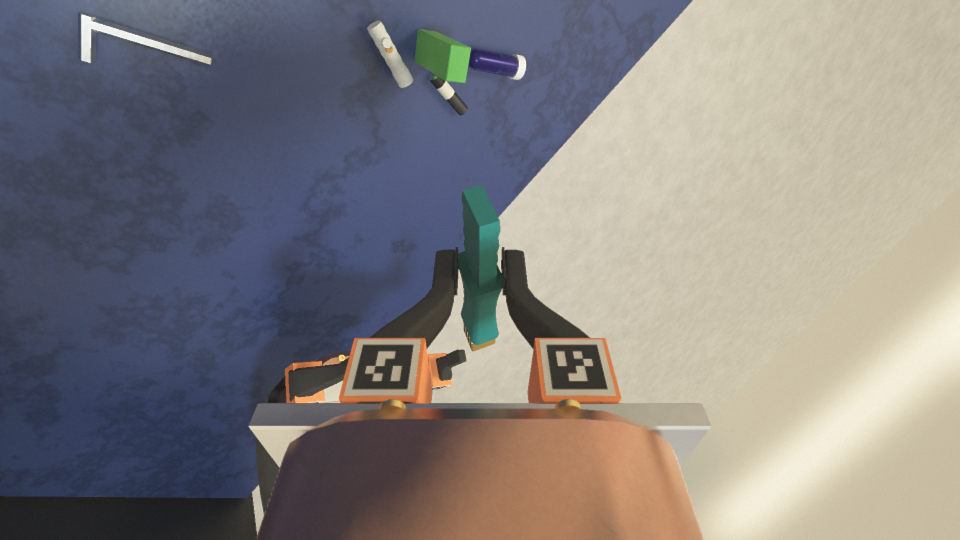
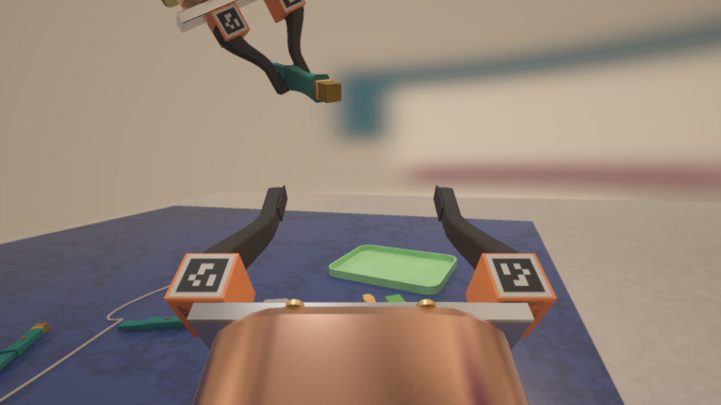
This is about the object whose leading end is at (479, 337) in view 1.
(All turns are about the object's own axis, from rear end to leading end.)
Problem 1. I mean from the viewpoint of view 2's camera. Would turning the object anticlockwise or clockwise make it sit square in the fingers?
anticlockwise
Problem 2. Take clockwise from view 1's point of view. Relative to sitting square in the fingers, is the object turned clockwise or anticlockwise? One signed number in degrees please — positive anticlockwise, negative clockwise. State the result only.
21
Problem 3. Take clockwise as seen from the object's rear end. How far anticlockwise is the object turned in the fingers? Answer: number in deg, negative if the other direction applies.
21
